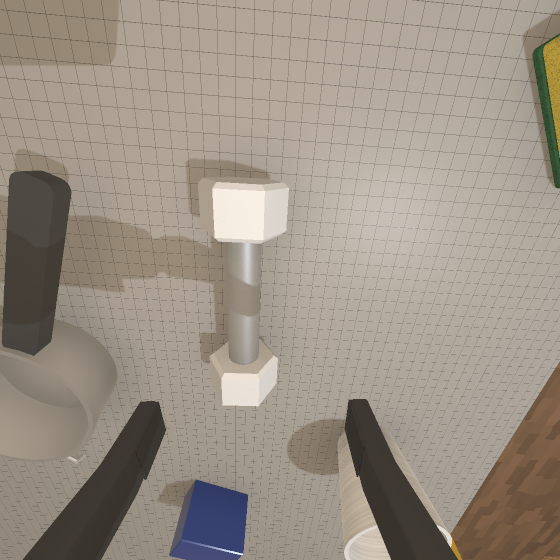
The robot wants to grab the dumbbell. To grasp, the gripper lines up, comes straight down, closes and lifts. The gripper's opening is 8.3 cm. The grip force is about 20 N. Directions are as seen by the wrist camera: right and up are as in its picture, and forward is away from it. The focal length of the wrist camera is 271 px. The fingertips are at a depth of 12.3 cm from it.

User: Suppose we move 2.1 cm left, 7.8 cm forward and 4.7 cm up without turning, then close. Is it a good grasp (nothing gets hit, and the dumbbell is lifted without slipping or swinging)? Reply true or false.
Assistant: true

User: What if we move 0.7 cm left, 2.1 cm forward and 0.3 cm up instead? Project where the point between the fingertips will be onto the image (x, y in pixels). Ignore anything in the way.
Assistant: [244, 390]

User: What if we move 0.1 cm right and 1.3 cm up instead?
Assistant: [256, 386]
